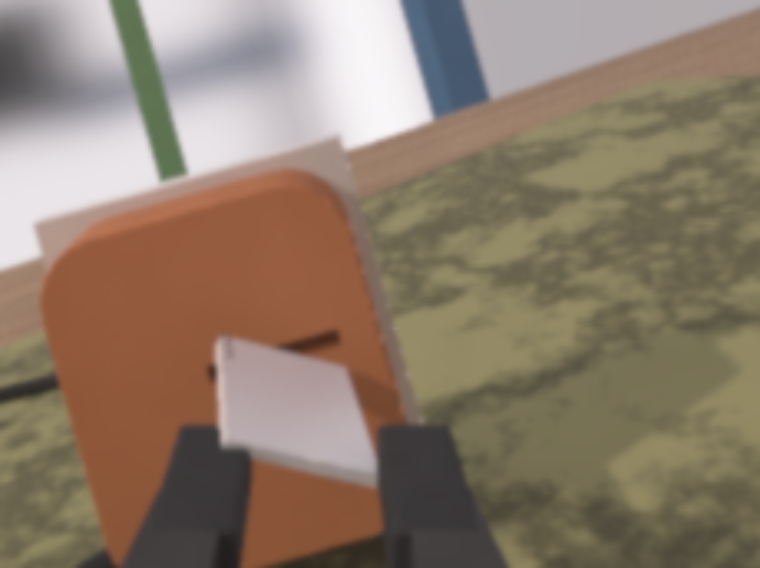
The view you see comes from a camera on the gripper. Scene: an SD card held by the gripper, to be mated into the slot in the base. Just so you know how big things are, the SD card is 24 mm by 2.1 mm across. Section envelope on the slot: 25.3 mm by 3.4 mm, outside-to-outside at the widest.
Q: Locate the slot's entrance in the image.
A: (274, 356)
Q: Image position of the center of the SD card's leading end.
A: (281, 356)
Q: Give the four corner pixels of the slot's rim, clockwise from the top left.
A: (205, 366), (337, 328), (342, 346), (210, 383)
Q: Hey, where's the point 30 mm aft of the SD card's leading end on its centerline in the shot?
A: (301, 456)
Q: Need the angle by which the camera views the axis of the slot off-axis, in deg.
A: 22°
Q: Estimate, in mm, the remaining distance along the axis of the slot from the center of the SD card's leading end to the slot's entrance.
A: 3.1 mm
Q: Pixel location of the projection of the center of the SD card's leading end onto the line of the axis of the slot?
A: (273, 363)
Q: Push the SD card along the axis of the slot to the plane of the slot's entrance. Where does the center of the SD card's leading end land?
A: (282, 349)
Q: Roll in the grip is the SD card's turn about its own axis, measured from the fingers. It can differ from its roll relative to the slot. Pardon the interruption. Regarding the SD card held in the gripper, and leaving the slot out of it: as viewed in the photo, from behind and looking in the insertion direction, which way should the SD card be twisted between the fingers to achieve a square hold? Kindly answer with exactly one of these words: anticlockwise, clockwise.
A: anticlockwise
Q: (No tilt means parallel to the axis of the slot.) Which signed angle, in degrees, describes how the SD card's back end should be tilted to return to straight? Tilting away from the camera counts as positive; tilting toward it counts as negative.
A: -4°
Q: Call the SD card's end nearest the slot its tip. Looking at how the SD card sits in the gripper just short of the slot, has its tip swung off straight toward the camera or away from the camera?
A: Its tip has swung 4° toward the camera.
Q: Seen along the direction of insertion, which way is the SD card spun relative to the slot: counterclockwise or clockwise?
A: It's spun clockwise.
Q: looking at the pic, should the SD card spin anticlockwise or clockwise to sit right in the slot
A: anticlockwise
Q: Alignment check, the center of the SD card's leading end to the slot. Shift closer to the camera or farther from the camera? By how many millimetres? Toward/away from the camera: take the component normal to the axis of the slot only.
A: farther, 1.4 mm
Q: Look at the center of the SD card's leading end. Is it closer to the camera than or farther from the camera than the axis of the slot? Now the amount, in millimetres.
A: closer, 1.4 mm
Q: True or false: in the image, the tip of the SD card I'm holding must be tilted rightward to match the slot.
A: True
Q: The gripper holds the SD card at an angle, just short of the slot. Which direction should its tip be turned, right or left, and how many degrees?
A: Right, 8 degrees
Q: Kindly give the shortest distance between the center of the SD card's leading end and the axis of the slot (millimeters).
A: 1.9 mm
